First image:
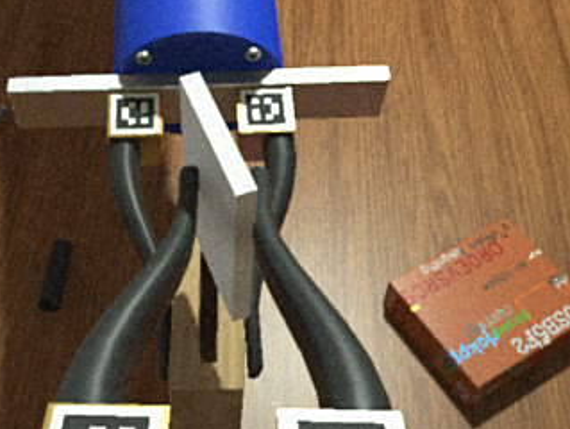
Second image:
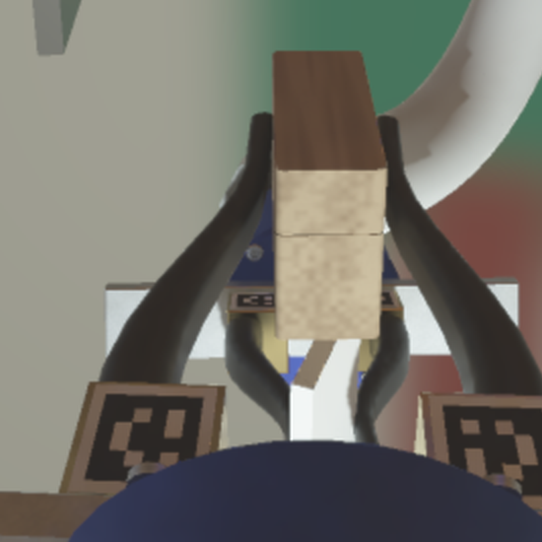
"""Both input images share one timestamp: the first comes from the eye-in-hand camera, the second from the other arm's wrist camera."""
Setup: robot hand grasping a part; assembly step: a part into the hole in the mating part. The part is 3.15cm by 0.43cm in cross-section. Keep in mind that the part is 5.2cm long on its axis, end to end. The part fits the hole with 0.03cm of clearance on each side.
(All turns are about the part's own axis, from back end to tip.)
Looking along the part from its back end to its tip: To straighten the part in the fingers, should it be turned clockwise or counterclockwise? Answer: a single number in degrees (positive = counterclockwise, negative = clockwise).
-22
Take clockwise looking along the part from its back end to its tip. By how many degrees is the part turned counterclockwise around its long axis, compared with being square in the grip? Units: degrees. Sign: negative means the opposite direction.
22
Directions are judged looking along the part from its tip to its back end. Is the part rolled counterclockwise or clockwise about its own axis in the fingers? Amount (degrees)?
Clockwise, 22°
